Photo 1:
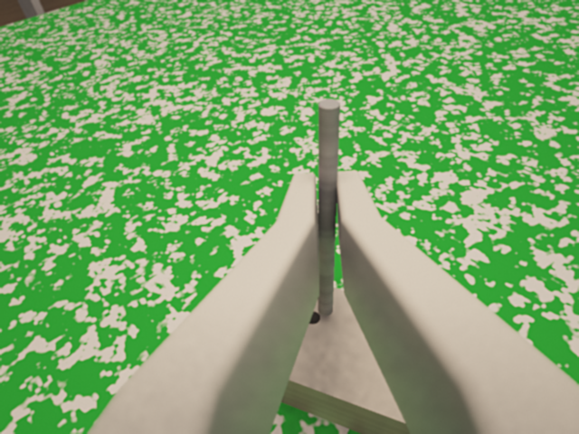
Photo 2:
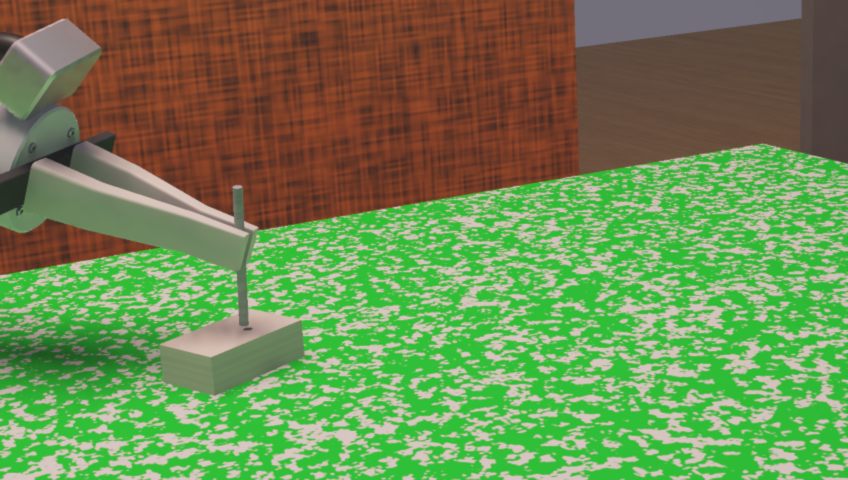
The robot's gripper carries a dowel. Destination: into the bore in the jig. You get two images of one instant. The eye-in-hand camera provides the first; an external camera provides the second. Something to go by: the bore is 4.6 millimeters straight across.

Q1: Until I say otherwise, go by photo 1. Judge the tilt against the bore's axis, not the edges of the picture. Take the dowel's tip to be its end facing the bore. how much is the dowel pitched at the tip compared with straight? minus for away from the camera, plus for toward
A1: +4.0°
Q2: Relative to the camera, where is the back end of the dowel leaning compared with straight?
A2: Away from the camera
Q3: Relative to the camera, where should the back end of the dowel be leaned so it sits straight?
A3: Toward the camera
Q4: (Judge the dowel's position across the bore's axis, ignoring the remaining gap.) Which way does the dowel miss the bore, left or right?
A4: right
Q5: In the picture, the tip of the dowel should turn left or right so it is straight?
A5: right
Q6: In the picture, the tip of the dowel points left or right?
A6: left
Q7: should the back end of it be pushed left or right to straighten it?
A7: left
